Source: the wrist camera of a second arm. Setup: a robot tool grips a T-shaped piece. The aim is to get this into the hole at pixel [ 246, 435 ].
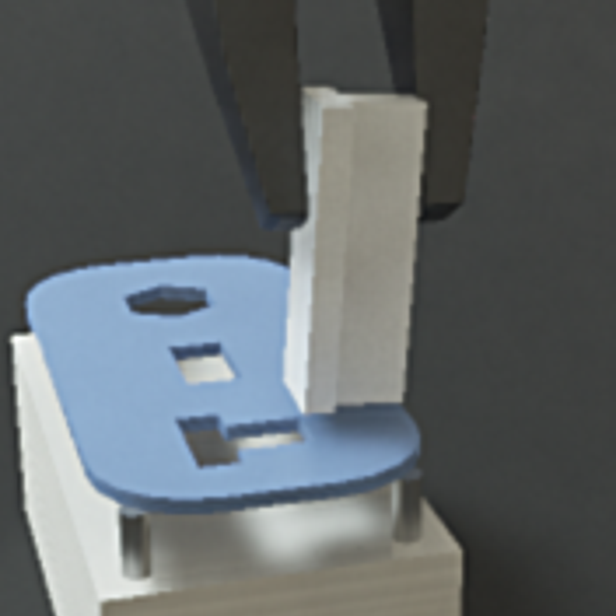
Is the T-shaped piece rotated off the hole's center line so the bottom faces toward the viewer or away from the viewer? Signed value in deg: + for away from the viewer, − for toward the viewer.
-5
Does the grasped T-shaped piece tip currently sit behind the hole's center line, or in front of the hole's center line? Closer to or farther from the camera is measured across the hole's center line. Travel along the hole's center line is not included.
behind
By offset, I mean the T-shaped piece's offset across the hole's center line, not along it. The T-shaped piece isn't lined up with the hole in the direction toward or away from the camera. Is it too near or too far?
Too far
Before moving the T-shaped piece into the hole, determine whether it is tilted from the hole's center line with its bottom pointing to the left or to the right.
left
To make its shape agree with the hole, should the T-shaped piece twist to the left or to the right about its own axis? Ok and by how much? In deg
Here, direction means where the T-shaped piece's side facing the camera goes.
right, 4°
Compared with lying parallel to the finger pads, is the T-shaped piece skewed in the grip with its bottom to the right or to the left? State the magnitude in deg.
left, 4°
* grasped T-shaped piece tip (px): (345, 396)
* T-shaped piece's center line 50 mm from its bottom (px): (366, 104)
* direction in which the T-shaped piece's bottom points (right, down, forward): [-0.06, 0.95, 0.32]
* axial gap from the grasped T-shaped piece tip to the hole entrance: 3 mm
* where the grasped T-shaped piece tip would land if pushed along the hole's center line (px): (345, 410)
